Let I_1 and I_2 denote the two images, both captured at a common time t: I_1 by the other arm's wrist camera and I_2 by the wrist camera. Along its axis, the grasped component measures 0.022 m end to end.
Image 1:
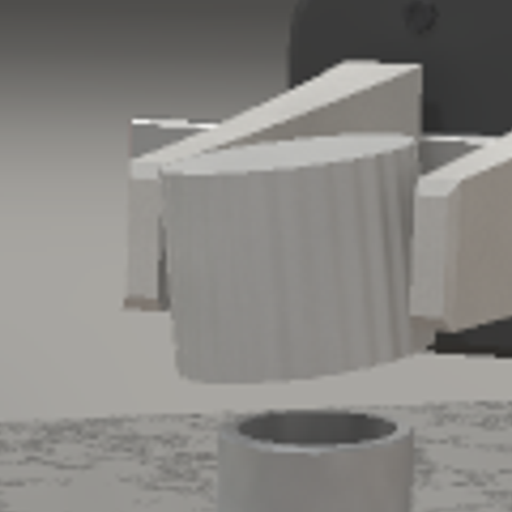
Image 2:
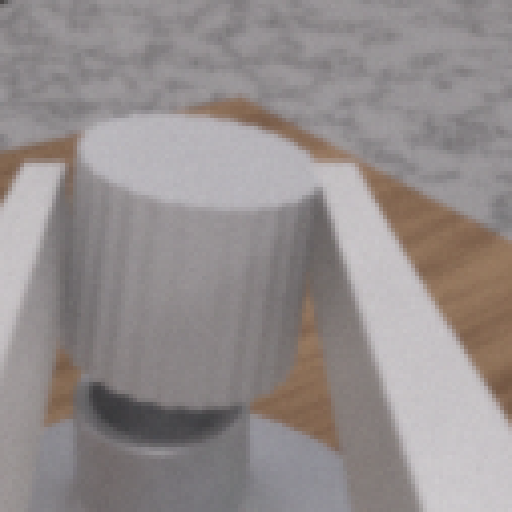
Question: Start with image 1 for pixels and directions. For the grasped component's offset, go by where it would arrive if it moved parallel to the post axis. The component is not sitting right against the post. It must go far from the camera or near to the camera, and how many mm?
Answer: Near to the camera, by 1.5 mm.
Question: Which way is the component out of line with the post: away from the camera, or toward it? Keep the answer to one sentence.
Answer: It is out of line away from the camera.
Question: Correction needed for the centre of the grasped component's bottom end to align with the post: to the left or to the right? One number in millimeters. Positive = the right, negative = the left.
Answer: 1.5
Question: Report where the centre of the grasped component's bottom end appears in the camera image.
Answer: (306, 354)
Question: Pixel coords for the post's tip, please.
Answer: (317, 427)
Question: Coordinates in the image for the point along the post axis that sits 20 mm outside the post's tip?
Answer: (325, 244)
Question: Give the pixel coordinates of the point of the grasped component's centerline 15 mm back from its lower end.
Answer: (294, 218)
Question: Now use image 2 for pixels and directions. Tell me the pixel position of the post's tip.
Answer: (161, 390)
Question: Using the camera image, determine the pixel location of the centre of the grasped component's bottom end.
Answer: (177, 335)
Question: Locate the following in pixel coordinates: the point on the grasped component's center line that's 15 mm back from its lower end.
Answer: (192, 215)
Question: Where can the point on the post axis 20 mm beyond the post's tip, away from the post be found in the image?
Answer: (160, 236)
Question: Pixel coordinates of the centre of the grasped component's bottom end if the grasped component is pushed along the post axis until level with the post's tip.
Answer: (177, 394)
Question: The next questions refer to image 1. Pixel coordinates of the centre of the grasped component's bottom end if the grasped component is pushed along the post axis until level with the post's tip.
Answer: (304, 424)
